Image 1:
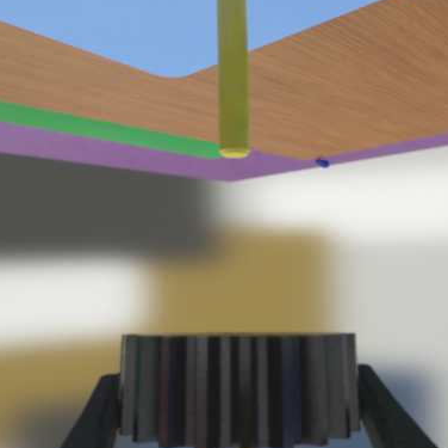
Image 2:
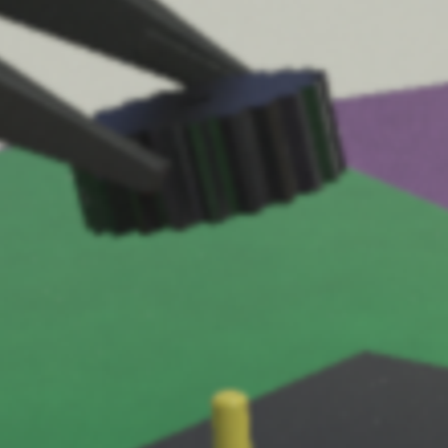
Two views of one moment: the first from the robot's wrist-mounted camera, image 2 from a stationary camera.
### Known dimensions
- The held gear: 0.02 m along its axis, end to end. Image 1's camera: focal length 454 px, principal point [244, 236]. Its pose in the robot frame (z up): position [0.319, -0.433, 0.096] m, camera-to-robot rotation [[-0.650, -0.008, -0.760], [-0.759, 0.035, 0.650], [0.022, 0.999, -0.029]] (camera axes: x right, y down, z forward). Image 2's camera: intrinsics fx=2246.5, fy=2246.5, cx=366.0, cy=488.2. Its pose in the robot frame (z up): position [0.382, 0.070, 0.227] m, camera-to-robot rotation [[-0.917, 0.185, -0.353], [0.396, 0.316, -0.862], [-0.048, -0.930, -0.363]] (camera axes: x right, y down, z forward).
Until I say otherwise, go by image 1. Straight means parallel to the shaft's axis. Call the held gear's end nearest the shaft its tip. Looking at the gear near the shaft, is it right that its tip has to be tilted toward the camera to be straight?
Yes
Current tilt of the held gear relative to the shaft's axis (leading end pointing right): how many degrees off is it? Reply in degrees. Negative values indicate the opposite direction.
1.0
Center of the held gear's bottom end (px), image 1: [239, 333]
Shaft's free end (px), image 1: [234, 155]
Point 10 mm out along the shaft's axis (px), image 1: [235, 196]
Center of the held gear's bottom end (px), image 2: [216, 197]
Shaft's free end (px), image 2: [228, 395]
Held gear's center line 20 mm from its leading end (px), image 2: [194, 102]
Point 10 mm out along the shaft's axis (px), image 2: [224, 351]
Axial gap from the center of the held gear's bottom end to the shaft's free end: 43.3 mm
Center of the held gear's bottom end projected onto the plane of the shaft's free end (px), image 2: [231, 395]
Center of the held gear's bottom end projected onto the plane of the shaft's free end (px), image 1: [235, 156]
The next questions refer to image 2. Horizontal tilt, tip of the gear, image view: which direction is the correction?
Left
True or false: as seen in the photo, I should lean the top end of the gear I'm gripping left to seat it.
False
